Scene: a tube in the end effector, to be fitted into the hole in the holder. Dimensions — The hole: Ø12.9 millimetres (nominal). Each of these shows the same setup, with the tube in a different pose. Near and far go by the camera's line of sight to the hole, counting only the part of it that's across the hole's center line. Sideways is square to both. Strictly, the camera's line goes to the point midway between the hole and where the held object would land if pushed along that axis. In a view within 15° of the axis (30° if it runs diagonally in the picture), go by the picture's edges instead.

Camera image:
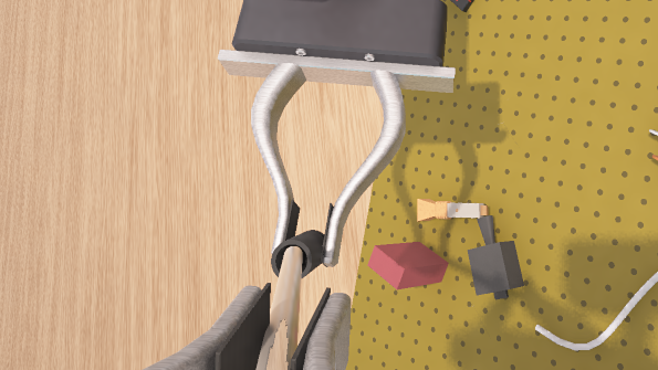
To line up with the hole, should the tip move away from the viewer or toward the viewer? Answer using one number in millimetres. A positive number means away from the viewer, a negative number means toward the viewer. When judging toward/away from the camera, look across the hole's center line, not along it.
7.7
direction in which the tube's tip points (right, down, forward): [-0.21, 0.13, 0.97]

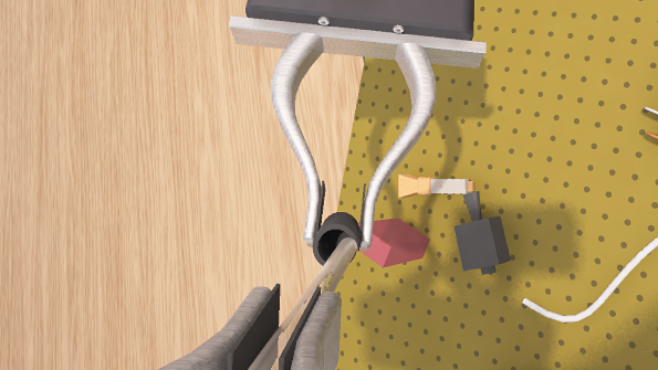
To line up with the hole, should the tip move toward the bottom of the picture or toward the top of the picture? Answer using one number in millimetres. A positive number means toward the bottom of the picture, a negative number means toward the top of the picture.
0.0
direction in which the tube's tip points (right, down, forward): [-0.03, 0.10, 0.99]

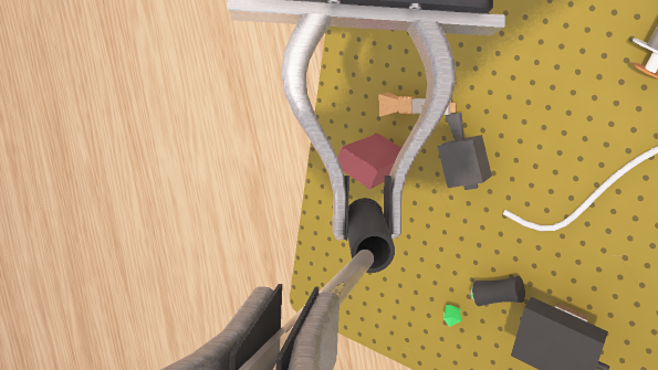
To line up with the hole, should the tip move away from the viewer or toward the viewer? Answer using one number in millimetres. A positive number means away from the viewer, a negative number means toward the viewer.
-0.3
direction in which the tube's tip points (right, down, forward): [0.02, 0.14, 0.99]
